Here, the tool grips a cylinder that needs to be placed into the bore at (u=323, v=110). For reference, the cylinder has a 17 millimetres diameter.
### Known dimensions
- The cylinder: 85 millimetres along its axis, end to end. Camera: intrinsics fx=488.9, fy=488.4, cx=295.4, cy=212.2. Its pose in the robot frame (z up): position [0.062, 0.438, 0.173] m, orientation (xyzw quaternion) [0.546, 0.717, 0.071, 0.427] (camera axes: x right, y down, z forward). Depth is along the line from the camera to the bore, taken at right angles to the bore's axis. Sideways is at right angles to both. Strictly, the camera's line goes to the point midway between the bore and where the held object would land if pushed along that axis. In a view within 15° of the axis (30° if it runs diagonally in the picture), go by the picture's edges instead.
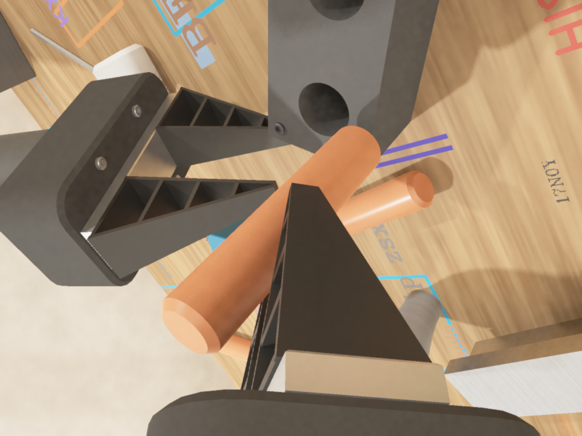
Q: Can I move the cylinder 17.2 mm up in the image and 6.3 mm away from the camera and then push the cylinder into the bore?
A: Yes. It's already straight, so go ahead.
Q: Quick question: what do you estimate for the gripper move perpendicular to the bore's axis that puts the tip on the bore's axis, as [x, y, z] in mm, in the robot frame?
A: [-3.9, -17.9, 0.0]
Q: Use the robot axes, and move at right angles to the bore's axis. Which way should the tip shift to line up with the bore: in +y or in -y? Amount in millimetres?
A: -y, 17.9 mm
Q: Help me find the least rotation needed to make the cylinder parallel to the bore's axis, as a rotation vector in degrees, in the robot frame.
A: [0, 0, 0]
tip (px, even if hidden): [359, 146]
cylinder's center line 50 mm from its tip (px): [274, 237]
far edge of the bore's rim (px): [308, 126]
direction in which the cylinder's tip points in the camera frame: [0.54, -0.57, 0.62]
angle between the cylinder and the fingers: 33.2 degrees
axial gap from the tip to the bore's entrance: 6.5 mm
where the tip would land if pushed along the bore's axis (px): [368, 137]
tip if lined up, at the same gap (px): [313, 118]
